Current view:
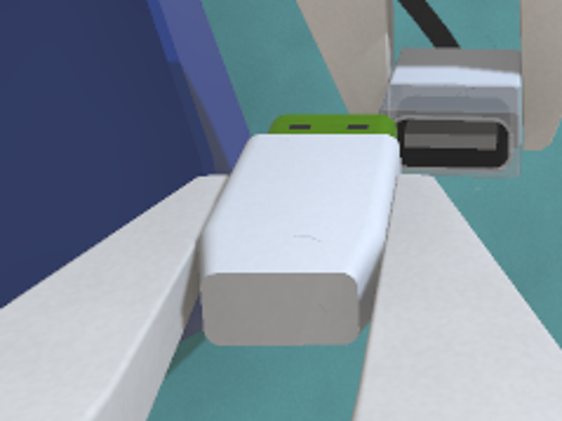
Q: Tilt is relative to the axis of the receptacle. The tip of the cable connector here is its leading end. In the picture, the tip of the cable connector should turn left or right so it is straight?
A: right
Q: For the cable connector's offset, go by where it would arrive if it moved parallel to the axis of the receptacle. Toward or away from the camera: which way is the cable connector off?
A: Toward the camera
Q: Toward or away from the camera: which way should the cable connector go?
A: Away from the camera
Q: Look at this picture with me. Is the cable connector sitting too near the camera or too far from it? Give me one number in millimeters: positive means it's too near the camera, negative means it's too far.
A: +1 mm
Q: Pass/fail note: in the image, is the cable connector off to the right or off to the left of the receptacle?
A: Off to the left
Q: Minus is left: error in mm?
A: -16 mm
